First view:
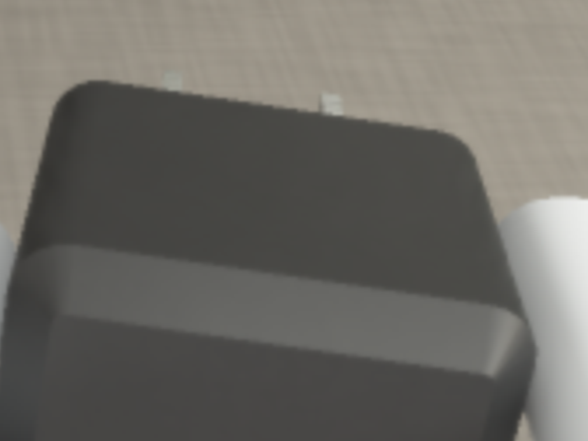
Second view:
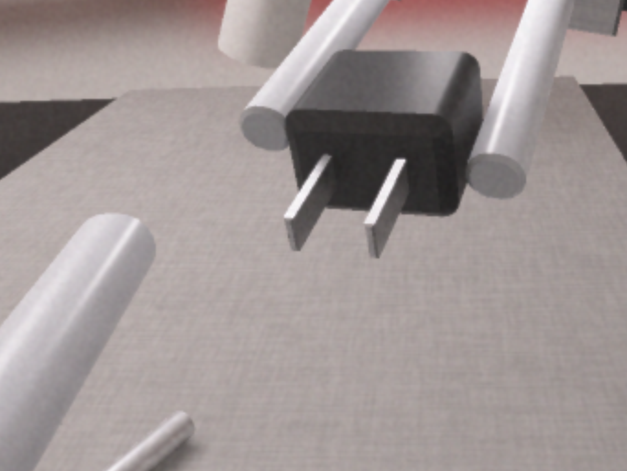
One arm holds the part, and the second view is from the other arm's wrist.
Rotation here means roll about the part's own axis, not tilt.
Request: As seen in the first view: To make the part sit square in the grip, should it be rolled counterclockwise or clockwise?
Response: counterclockwise
